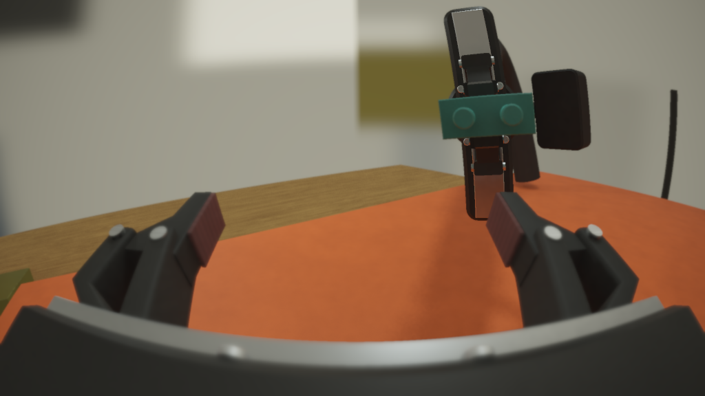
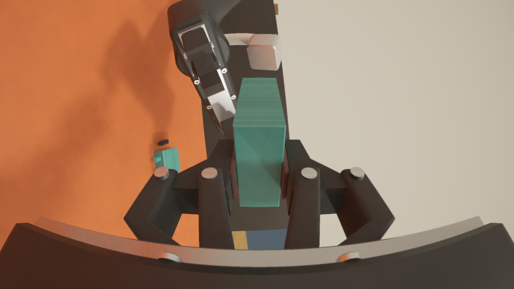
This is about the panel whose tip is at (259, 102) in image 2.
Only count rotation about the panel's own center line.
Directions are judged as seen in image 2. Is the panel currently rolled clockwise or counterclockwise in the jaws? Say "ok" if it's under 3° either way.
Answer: ok
